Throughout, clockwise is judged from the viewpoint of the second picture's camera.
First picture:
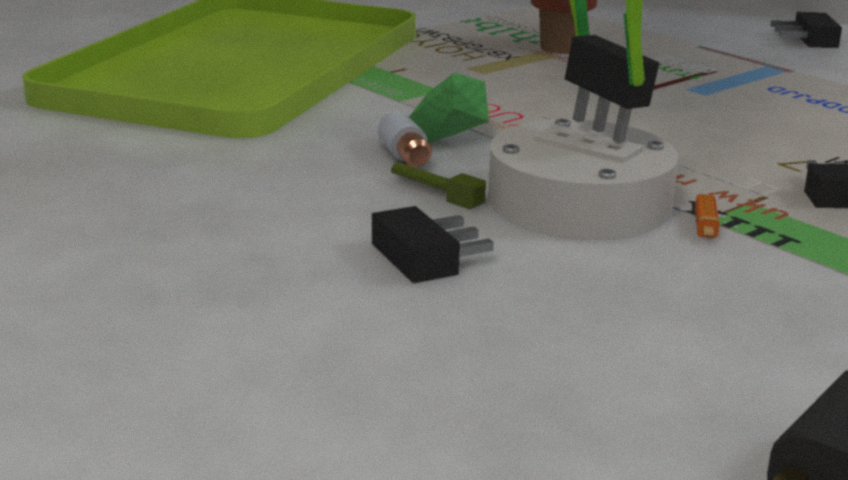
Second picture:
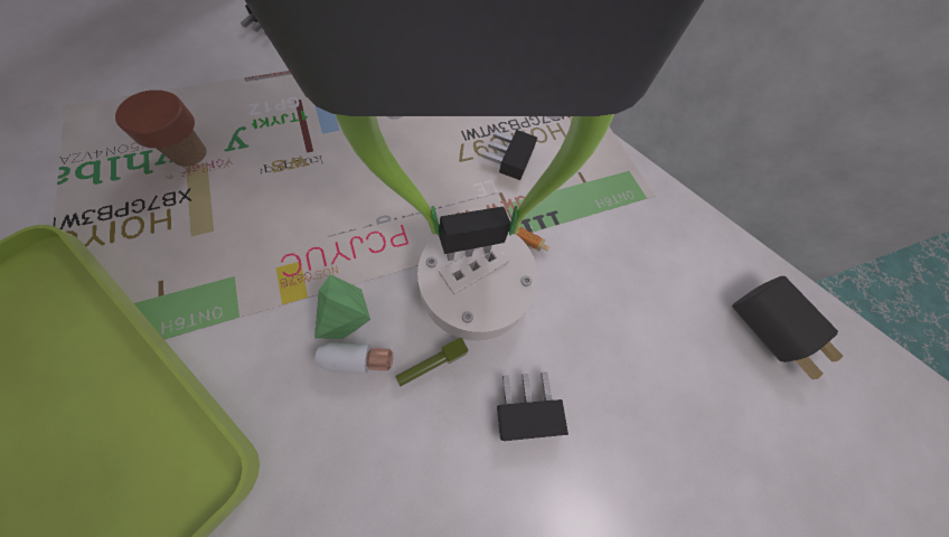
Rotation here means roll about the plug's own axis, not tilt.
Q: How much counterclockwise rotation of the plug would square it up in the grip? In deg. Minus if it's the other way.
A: -17
